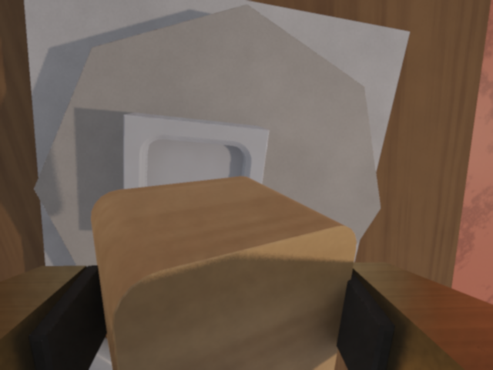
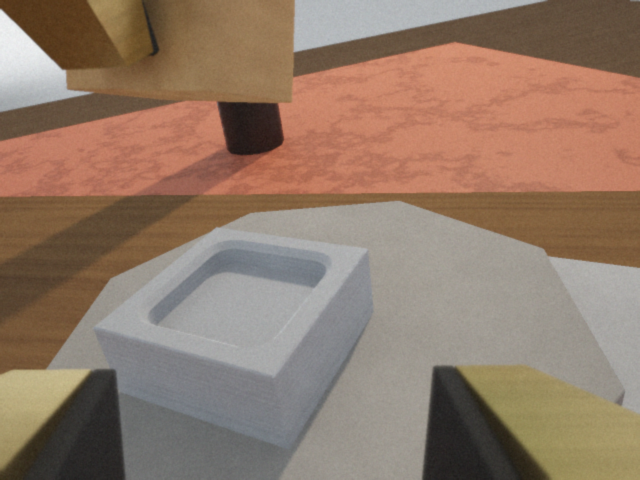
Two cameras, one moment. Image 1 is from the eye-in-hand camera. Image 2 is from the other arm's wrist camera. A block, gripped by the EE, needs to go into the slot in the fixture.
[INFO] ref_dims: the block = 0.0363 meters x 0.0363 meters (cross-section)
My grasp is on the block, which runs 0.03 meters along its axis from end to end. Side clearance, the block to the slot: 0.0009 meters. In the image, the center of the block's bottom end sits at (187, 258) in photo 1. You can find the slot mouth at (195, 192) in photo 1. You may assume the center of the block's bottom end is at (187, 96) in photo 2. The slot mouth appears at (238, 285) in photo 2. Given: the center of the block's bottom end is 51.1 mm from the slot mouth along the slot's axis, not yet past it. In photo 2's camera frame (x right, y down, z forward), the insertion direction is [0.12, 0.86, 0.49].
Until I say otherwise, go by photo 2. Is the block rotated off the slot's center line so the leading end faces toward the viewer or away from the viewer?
toward
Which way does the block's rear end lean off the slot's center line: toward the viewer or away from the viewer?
away
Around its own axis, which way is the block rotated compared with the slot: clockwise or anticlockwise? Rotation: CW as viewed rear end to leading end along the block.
anticlockwise
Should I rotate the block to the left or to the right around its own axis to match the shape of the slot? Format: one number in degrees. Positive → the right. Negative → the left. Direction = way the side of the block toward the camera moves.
-5
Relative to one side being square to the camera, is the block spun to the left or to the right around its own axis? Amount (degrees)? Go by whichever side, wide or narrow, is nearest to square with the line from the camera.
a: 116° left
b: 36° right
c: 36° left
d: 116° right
c
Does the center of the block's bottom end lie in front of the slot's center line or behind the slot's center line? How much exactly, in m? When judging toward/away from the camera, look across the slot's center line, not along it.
0.0023 m in front
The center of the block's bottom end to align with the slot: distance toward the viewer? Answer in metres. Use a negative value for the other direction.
-0.0023
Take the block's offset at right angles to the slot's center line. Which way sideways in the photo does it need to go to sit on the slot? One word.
right
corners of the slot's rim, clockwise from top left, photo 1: (145, 138), (248, 147), (237, 237), (143, 235)
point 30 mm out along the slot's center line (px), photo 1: (196, 221)
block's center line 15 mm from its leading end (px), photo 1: (214, 297)
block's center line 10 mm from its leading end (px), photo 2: (187, 47)
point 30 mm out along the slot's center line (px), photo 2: (213, 181)
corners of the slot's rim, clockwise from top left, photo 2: (135, 314), (221, 240), (332, 258), (261, 346)
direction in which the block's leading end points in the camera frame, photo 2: [-0.04, 0.98, 0.21]
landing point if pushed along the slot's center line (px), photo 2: (235, 290)
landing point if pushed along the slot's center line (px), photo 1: (188, 193)
